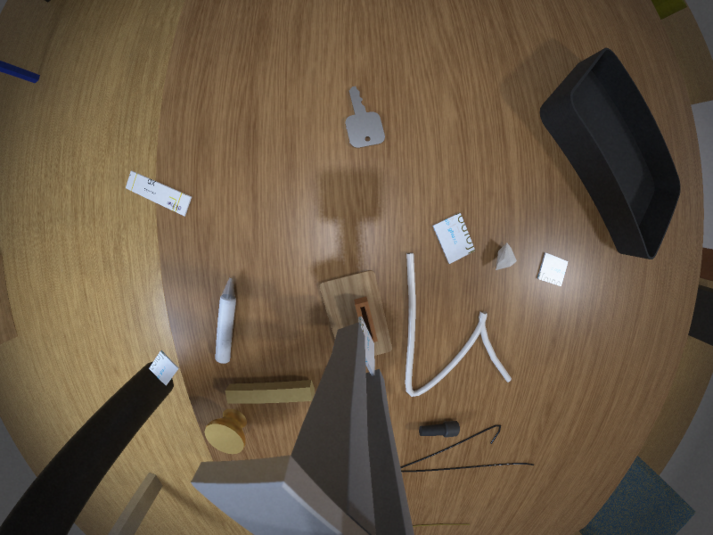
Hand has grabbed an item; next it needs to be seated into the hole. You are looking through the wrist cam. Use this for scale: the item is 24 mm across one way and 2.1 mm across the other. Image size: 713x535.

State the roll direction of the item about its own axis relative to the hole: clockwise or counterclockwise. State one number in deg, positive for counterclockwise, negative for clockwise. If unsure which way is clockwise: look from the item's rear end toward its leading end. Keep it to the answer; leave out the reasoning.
8

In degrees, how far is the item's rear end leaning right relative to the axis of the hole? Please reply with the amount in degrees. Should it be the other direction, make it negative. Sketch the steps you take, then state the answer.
Leading end at (366, 330)
30 mm back along its center line: (366, 359)
If it were straight, that would be at (370, 350)
The difference has a component of 5.9 px left
At about 1.75 px/mm, that's 5.9 / 1.75 = 3.4 mm
Its rear end leans asin(3.4 / 30) = 7° that way, so its leading end points right
Answer: -7

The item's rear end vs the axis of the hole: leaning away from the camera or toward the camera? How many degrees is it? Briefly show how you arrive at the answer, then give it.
Leading end at (366, 330)
30 mm back along its center line: (366, 359)
If it were straight, that would be at (370, 350)
The difference has a component of 8.9 px away from the camera
At about 1.53 px/mm, that's 8.9 / 1.53 = 5.8 mm
Its rear end leans asin(5.8 / 30) = 11° that way, so its leading end points toward the camera
Answer: away, 11 degrees

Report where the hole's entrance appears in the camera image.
(366, 323)

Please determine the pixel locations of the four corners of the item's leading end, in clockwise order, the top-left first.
(358, 316), (361, 315), (374, 343), (371, 344)

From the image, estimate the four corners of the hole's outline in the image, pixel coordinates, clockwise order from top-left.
(360, 307), (364, 306), (372, 338), (368, 339)

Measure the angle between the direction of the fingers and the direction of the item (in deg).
8 degrees

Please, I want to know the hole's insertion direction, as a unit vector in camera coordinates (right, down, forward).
[-0.04, -0.17, 0.99]

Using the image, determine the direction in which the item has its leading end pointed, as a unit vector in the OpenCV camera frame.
[0.04, -0.37, 0.93]

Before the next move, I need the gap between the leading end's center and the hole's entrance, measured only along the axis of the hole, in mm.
12.4 mm

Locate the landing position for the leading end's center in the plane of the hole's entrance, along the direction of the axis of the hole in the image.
(365, 324)
